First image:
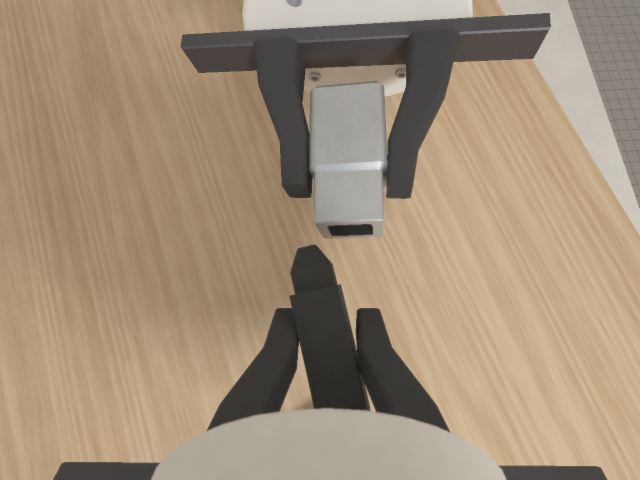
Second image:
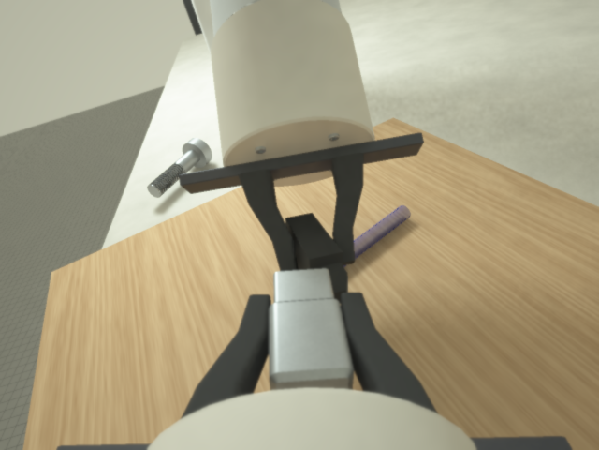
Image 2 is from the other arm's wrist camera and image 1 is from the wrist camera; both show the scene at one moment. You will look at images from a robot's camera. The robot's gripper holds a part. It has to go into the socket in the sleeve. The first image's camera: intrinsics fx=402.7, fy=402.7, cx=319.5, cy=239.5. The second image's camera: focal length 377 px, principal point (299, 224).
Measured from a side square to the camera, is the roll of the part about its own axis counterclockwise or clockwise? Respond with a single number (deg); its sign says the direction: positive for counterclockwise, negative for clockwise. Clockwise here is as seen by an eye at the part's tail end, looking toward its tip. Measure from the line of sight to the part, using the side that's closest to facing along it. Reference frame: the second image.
23.0

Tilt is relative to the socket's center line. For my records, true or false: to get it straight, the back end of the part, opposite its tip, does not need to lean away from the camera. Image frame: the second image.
True

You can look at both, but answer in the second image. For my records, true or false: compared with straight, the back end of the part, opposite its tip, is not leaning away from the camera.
False

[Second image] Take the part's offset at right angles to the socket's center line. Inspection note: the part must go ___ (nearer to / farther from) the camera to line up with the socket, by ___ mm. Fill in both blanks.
Nearer to, 10.5 mm

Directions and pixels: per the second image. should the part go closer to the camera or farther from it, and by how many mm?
closer to the camera, 10.5 mm

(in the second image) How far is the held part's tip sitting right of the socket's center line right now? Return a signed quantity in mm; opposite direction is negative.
14.4

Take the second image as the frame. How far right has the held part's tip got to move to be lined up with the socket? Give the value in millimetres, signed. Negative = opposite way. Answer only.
-14.4
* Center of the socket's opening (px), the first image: (350, 230)
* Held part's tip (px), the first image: (307, 247)
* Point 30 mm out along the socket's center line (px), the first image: (352, 327)
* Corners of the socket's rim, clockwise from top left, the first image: (326, 225), (372, 223), (373, 234), (331, 236)
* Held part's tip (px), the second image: (339, 297)
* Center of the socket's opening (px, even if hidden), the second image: (301, 289)
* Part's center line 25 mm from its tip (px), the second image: (320, 266)
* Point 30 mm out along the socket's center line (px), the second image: (297, 243)
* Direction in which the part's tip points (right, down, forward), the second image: [0.27, 0.42, -0.87]
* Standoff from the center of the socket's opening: 3.1 mm
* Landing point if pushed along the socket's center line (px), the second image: (340, 303)
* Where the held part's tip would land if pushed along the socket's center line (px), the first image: (307, 238)

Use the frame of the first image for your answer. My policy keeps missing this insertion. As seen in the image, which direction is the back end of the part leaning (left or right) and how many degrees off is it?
Right, 13.1 degrees

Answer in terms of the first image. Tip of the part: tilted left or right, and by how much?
Left by 13.1°

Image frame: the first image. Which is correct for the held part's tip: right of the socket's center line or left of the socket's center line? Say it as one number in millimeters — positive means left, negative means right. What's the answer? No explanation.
14.3

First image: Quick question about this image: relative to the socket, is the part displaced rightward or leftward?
It's displaced leftward.
